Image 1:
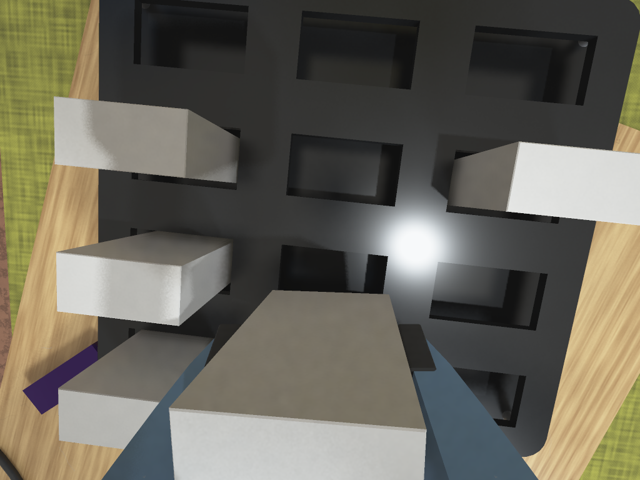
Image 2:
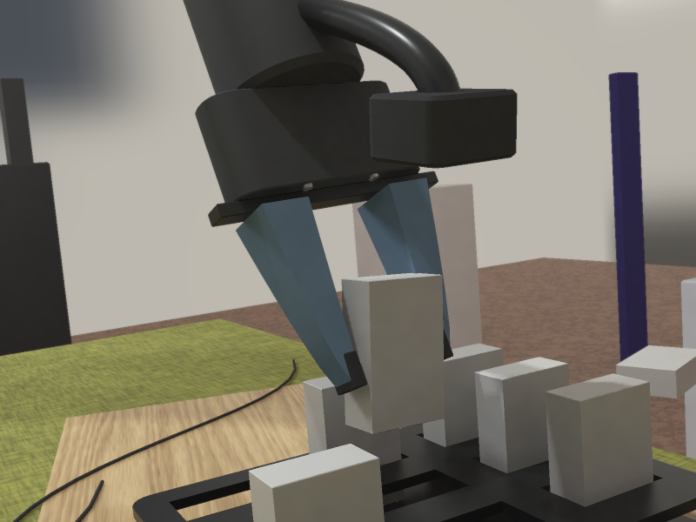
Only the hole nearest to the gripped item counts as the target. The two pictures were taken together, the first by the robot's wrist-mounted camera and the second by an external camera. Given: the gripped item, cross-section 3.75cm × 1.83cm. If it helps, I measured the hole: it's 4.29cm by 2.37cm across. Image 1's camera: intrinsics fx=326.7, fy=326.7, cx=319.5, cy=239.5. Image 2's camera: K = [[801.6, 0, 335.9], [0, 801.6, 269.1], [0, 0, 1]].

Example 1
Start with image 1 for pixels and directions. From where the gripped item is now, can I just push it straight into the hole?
No. Tilt the gripped item's tail end 4.1° to the right, pivoting on its leading end. Roll it 5.9° clockwise, as seen from its tail end. Move the gripped item 6.1 mm nearer to the camera. Then slide it straight in.

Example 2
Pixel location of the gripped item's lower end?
[329, 318]

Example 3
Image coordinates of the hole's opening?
[331, 278]

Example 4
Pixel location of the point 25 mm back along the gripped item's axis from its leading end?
[320, 357]

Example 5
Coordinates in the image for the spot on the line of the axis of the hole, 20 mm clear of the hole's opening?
[330, 293]

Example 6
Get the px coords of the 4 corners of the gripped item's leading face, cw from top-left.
[272, 289], [388, 294], [387, 348], [274, 342]

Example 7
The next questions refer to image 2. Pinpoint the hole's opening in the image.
[409, 490]

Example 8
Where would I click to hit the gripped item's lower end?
[395, 421]

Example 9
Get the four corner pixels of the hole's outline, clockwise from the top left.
[349, 495], [435, 469], [469, 485], [380, 514]

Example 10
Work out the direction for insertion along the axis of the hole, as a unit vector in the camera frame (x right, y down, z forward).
[0.08, 0.99, 0.12]

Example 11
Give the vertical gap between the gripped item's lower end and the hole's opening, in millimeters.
27.5

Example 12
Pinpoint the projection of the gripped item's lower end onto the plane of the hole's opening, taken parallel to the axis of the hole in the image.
[400, 486]

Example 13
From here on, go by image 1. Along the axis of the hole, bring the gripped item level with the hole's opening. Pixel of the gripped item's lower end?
[330, 293]

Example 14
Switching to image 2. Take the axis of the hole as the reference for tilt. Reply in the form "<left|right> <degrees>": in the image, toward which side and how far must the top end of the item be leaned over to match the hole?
left 3.0

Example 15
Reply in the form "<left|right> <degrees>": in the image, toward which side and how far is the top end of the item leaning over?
right 3.0

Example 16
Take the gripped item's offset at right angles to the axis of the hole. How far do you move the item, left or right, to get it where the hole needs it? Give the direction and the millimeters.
3.6 mm right

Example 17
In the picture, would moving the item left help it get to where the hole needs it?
No

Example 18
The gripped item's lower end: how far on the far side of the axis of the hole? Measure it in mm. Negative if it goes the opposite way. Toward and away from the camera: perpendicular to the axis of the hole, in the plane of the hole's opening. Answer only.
+4.9
